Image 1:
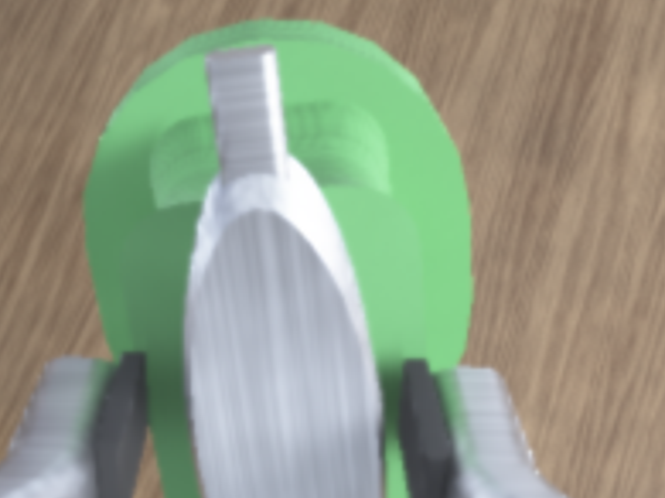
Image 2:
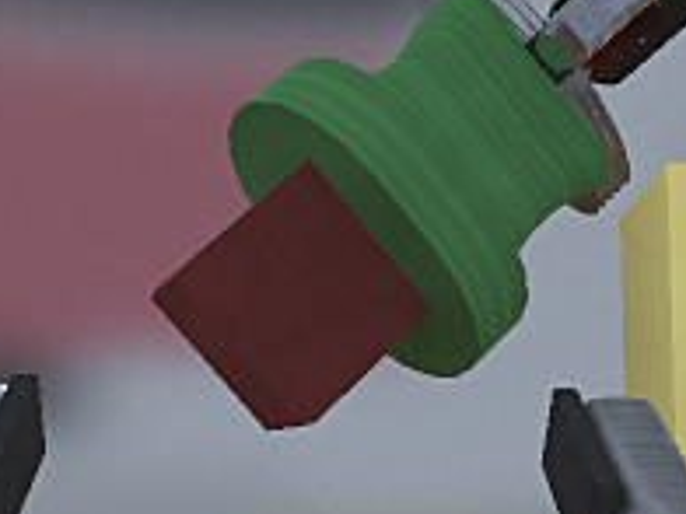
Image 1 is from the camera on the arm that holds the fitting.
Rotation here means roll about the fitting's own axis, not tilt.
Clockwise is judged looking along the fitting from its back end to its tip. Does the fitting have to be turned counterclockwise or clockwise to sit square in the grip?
clockwise

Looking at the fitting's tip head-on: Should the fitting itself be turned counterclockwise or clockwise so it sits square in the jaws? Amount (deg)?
8 deg counterclockwise
